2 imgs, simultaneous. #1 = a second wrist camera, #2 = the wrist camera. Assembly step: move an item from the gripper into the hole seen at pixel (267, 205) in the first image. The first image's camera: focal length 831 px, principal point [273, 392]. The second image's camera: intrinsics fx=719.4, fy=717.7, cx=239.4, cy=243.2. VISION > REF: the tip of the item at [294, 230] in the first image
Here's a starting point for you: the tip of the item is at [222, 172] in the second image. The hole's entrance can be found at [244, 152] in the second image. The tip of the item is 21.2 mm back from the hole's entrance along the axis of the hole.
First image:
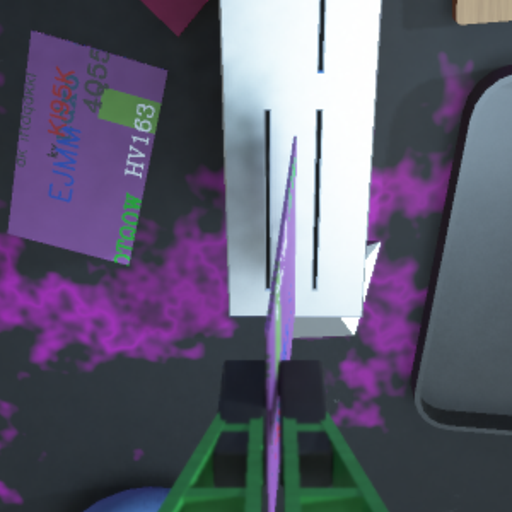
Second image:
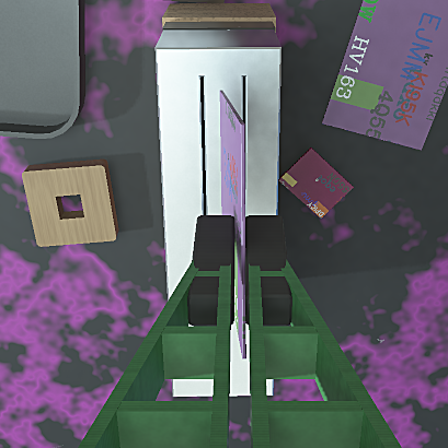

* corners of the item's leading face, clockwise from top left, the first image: [293, 140], [296, 140], [295, 308], [292, 308]
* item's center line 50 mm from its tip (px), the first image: [281, 336]
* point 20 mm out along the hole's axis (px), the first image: [266, 228]
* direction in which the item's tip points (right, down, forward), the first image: [0.08, -0.64, 0.77]
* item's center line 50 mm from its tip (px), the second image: [232, 208]
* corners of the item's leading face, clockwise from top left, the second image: [219, 94], [222, 94], [224, 245], [222, 245]
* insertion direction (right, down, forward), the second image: [-0.02, -0.42, 0.91]
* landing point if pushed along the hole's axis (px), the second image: [222, 152]
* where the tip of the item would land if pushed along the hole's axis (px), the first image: [294, 205]
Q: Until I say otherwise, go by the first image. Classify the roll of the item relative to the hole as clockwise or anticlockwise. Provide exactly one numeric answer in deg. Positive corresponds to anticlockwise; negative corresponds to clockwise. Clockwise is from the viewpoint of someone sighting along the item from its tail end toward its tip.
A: 0
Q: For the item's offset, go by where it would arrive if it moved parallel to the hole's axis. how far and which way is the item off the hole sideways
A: 7.8 mm right
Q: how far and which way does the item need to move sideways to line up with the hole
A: 7.8 mm left
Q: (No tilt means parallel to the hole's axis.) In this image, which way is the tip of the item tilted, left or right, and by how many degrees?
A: Right, 3 degrees
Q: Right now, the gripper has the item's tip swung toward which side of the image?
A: Right
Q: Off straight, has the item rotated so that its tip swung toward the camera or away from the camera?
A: Toward the camera
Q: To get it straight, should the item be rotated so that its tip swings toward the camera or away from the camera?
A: Away from the camera
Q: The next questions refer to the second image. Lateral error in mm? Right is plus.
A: -7.8 mm
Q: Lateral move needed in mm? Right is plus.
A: 7.8 mm
